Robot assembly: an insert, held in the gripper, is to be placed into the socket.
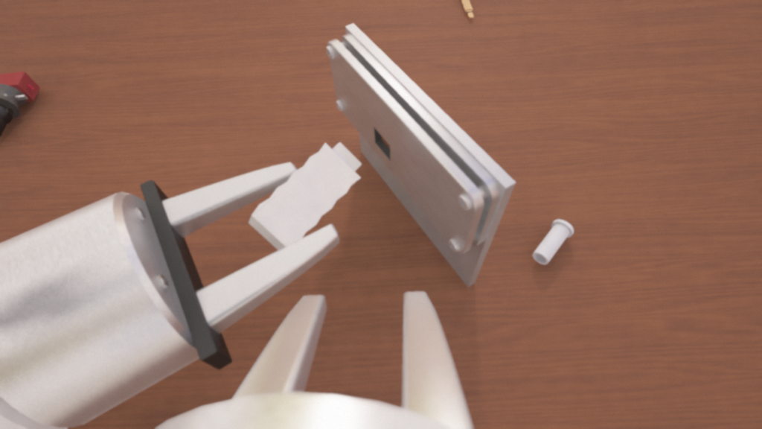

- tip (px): (347, 156)
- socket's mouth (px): (382, 144)
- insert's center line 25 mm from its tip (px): (313, 190)
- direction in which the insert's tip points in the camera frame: [0.60, -0.69, 0.40]
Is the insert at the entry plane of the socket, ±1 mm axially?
no
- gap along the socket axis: 20 mm
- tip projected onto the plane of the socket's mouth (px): (381, 139)
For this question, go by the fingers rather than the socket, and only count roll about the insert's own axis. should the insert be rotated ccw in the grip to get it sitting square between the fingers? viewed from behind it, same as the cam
yes
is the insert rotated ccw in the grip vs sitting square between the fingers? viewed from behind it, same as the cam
no
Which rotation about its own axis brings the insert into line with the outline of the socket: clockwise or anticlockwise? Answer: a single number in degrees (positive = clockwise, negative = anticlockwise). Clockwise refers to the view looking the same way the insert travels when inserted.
-31.7
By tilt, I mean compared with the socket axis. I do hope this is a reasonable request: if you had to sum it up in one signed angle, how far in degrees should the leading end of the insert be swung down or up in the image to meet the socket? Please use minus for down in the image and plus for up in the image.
-16.8°
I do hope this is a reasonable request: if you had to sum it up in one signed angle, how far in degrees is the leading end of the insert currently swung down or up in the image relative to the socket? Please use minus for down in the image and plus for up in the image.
+16.8°
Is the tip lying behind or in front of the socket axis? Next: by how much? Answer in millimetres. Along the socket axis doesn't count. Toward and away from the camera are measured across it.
2 mm in front
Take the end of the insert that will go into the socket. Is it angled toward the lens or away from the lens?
Away from the lens
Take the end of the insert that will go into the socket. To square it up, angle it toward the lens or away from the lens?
Toward the lens
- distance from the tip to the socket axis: 3 mm
